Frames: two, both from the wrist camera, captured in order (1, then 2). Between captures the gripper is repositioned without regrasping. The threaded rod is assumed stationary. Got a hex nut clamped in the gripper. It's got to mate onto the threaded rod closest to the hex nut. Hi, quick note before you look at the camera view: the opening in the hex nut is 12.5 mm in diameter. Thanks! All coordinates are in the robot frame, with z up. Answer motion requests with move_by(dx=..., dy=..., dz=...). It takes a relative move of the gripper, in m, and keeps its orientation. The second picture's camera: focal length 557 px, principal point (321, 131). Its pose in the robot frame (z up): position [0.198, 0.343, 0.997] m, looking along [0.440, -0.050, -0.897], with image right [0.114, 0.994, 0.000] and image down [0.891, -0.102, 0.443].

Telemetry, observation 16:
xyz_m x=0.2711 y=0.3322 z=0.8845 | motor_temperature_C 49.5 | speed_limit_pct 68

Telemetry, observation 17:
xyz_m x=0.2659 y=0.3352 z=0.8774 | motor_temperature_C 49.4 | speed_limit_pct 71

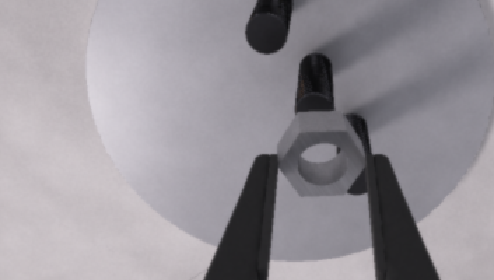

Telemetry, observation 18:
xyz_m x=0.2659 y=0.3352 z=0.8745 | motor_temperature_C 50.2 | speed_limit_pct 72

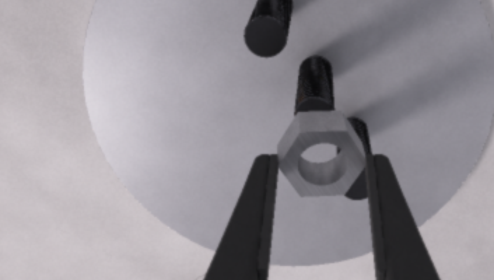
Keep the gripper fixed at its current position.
move_by(dx=0.0000, dy=0.0000, dz=0.0000)
